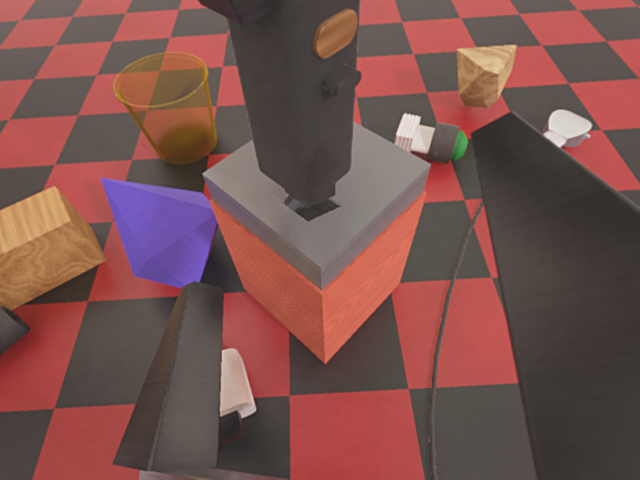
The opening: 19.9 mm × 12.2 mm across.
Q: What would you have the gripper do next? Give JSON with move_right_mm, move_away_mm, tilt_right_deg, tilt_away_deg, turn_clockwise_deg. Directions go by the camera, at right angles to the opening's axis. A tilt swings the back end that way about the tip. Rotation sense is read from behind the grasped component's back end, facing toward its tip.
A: {"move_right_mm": 0.0, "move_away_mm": 0.0, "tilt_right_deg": 0, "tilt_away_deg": 0, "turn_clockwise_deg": 0}

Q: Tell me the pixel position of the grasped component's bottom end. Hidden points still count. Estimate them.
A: (306, 192)

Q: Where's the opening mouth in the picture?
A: (307, 201)

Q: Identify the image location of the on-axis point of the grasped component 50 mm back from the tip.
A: (295, 48)

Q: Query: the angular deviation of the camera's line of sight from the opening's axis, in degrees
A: 40.6 deg

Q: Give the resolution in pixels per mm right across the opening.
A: 2.9

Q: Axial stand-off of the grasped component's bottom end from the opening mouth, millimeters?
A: 4.8 mm

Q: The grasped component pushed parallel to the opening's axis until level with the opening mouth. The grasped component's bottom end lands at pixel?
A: (307, 201)
